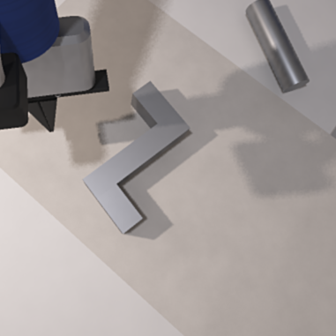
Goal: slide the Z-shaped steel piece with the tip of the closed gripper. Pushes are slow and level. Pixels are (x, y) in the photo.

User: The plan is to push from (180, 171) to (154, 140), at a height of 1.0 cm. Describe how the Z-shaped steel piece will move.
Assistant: It slides, and turns counterclockwise by about 20° (seen from above).
